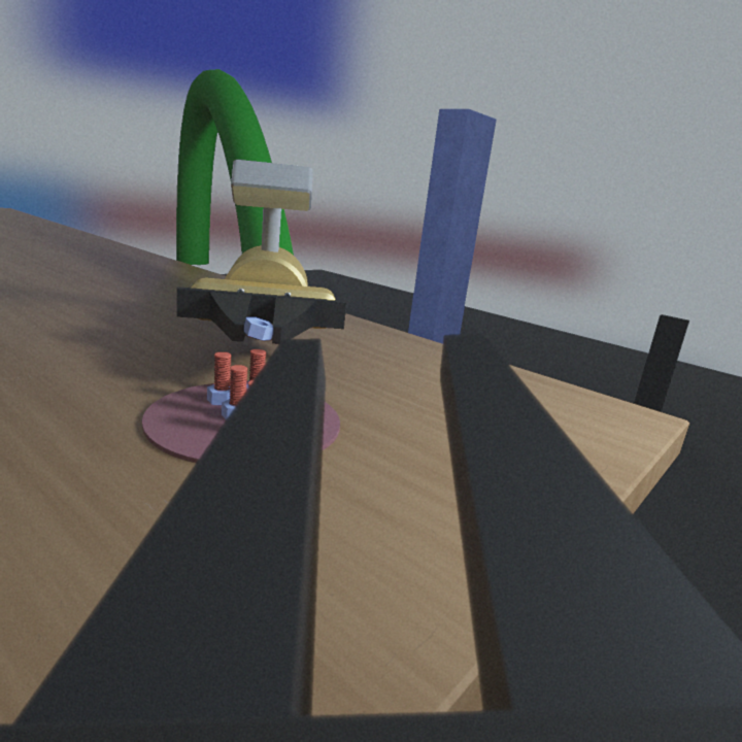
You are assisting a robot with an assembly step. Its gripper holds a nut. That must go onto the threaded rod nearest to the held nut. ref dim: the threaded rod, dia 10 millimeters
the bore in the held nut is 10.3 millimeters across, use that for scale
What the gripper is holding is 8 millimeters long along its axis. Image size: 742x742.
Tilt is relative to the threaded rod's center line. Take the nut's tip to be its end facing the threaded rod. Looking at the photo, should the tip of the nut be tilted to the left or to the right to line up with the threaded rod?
To the right.
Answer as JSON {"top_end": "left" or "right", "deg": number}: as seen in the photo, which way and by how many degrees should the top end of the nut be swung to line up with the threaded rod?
{"top_end": "left", "deg": 14}
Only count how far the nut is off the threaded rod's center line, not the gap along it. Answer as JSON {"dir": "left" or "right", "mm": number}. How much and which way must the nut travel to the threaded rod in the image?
{"dir": "right", "mm": 1}
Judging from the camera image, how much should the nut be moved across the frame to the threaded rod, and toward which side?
1 mm toward the right
